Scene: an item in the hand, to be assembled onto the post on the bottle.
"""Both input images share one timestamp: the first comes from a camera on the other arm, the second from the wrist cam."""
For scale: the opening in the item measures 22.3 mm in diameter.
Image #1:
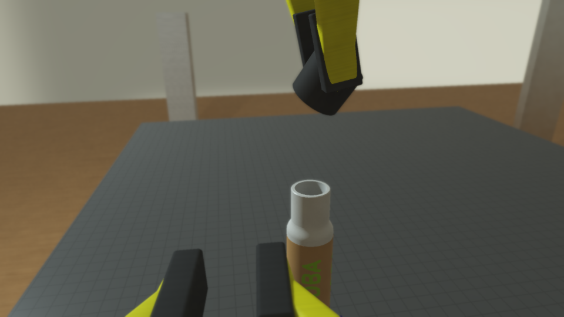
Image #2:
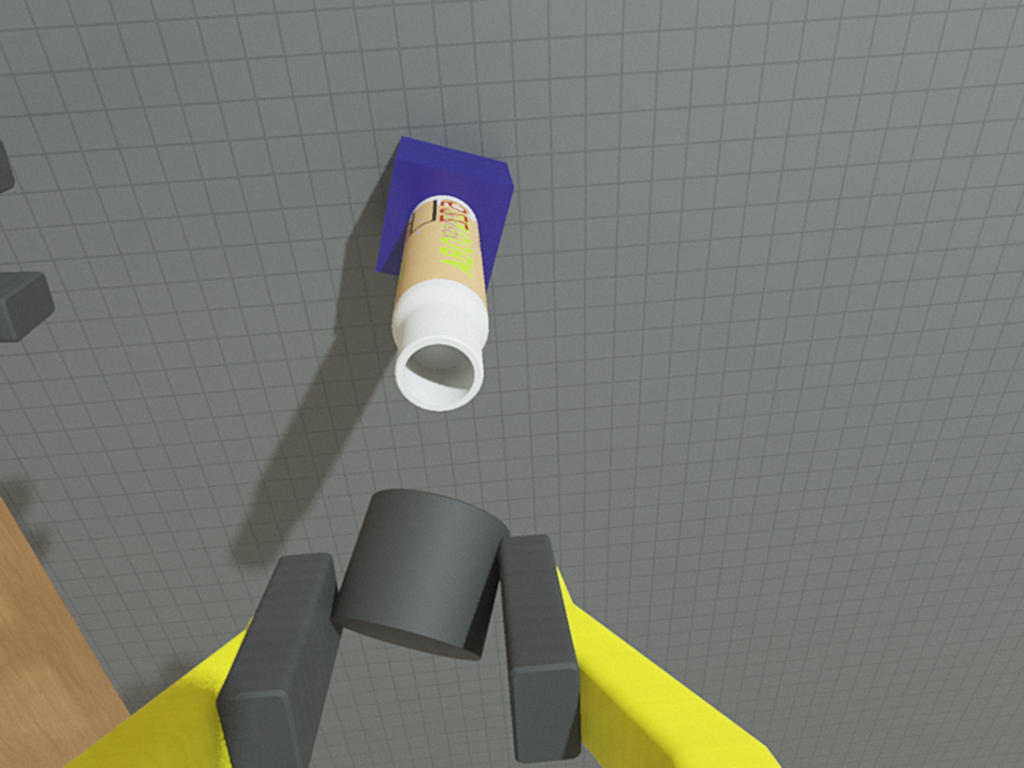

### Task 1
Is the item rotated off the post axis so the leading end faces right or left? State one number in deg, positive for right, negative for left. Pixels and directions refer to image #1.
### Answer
-32

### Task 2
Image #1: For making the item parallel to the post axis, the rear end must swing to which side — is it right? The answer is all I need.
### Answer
no

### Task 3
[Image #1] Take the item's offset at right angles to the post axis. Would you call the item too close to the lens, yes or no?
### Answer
No

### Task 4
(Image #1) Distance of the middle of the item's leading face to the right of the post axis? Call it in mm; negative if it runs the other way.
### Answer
0.9

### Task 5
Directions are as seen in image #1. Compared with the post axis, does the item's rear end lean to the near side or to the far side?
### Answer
near side

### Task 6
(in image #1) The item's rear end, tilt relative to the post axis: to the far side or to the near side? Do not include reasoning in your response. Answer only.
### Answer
near side

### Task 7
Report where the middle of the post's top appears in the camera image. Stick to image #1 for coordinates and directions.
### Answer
[310, 187]

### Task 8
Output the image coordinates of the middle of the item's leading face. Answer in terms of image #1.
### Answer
[314, 98]

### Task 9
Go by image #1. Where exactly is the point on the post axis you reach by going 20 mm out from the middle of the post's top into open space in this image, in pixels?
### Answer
[311, 153]

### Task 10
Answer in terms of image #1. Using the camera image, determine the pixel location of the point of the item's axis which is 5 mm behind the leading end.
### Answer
[320, 90]

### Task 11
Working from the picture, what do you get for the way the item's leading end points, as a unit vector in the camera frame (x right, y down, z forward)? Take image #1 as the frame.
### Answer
[-0.51, 0.68, 0.53]

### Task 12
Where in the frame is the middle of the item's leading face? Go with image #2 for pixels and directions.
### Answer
[441, 516]

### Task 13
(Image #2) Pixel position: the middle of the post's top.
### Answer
[439, 375]

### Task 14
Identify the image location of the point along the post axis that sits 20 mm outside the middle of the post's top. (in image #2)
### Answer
[437, 422]

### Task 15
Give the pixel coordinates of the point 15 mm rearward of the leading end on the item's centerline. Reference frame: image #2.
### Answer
[416, 600]

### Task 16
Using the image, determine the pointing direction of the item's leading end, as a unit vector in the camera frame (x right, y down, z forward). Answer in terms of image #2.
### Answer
[0.22, -0.86, 0.47]

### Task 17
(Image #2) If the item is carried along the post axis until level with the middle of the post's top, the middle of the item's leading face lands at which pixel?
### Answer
[443, 379]

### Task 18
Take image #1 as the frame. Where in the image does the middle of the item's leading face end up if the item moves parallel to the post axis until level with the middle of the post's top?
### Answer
[312, 187]

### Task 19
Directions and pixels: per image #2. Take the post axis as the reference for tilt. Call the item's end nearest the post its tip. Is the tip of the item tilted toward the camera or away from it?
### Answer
toward

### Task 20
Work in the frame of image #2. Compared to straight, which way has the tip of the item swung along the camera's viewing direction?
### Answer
Toward the camera
